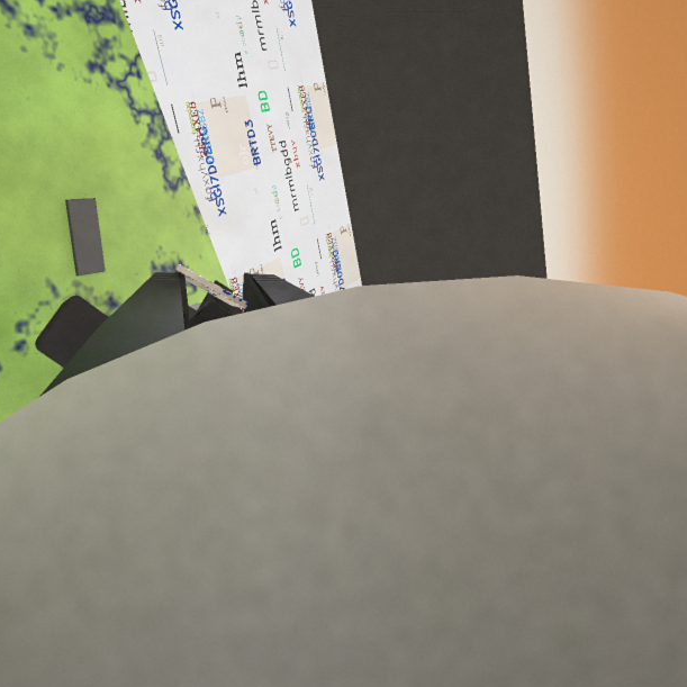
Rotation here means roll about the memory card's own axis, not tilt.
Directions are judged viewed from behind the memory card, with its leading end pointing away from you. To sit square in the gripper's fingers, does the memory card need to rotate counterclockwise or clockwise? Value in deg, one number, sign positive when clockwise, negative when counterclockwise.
-28

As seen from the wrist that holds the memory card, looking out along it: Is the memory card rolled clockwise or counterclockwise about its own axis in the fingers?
Clockwise
